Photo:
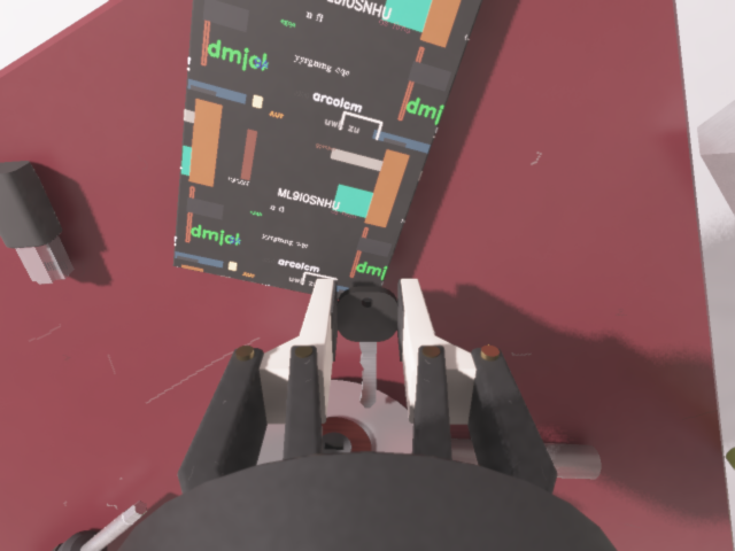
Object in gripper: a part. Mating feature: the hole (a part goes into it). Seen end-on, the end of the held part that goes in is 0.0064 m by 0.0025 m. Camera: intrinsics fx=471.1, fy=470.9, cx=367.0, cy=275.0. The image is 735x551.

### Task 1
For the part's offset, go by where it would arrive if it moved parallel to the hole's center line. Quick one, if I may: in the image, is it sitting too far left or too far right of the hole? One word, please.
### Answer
right
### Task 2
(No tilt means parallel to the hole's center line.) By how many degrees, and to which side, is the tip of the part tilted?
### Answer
6° to the right
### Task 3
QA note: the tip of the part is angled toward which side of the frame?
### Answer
Right
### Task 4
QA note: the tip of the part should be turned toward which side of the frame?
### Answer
Left
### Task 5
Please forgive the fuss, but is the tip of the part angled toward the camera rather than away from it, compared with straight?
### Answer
Yes
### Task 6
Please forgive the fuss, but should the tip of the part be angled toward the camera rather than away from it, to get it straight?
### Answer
No
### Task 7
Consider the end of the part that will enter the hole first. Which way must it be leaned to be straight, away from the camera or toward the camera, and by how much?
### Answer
Away from the camera, 2°
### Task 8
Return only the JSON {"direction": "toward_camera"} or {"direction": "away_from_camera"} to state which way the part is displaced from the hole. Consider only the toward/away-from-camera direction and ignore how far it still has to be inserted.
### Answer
{"direction": "away_from_camera"}
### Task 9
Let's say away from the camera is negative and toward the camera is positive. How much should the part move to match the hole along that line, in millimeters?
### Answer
+17.6 mm
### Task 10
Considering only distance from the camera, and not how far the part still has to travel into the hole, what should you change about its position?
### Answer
Move it closer to the camera
